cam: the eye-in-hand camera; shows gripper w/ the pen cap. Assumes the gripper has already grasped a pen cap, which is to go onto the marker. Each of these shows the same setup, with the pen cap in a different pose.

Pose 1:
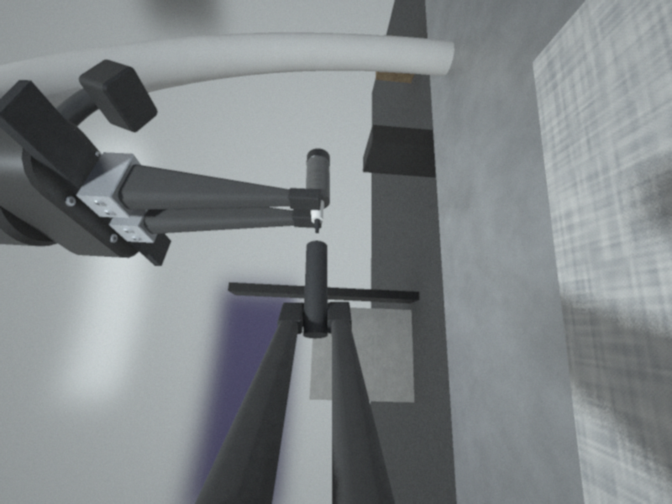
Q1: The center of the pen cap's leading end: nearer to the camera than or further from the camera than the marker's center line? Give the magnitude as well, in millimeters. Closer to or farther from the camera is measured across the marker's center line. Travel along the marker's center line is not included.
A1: 0 mm
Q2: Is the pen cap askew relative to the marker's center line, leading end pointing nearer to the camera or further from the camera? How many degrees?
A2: 0.0 deg
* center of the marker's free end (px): [317, 232]

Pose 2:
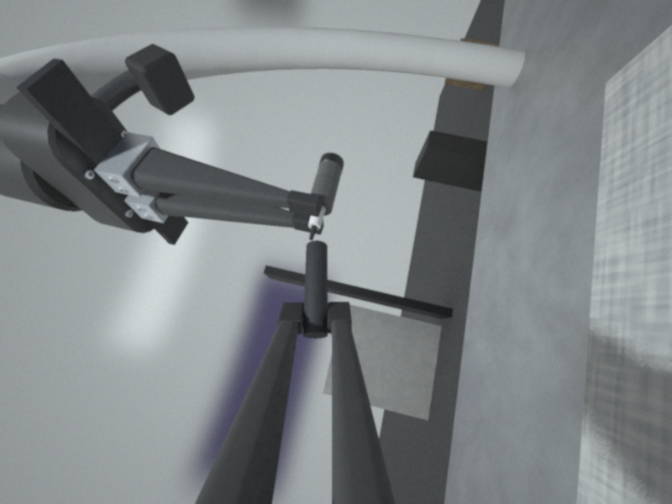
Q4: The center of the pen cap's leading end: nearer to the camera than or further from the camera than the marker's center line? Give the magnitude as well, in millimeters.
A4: further, 1 mm
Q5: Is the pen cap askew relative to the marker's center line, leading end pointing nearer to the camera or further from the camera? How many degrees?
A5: further, 3.0 deg
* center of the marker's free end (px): [310, 239]

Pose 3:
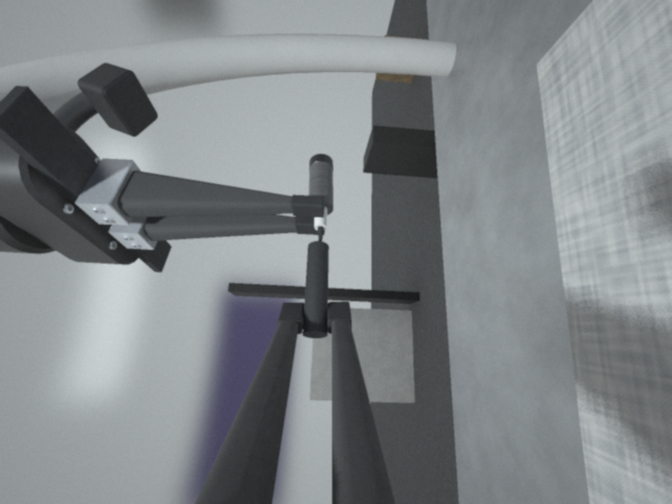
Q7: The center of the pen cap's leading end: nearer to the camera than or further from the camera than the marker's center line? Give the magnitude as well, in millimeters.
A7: further, 1 mm
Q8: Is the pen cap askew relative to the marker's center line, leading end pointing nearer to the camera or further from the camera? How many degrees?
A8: further, 1.1 deg
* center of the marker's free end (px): [320, 240]

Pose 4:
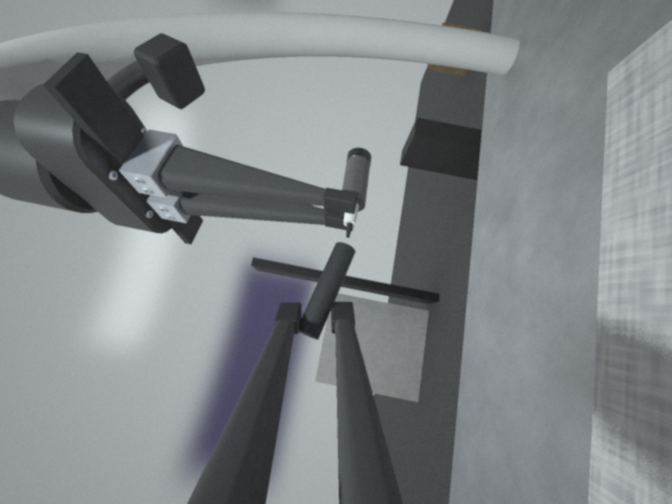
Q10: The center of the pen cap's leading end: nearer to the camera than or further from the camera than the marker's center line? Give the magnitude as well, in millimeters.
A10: 0 mm
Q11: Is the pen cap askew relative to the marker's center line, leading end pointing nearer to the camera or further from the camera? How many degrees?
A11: nearer, 4.5 deg
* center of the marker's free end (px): [347, 236]

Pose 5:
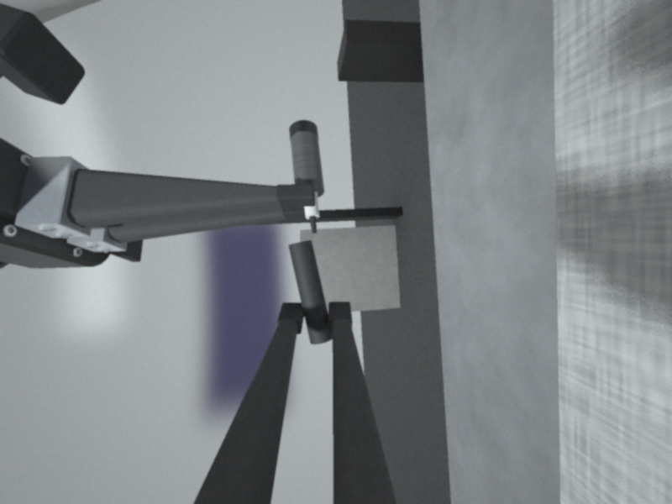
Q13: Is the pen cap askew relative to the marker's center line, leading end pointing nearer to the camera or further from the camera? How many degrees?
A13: nearer, 14.2 deg
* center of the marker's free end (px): [314, 232]

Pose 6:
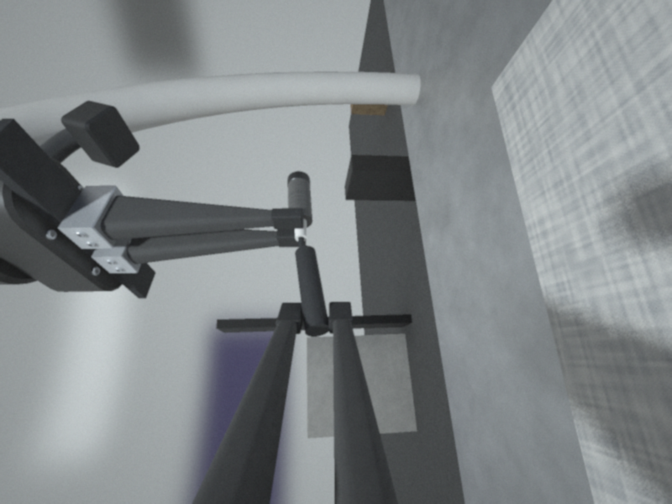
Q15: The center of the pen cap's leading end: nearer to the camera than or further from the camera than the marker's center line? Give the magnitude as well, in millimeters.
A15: nearer, 1 mm
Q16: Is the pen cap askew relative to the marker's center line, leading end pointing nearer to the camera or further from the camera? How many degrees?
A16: further, 6.1 deg
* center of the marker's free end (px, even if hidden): [301, 249]

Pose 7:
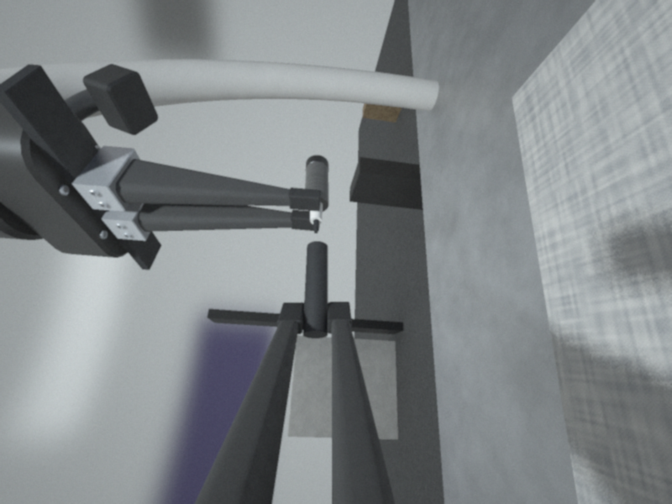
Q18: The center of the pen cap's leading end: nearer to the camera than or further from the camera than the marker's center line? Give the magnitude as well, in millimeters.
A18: further, 1 mm
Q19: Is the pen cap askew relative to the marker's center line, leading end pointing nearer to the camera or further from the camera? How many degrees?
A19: nearer, 3.8 deg
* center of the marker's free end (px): [316, 232]
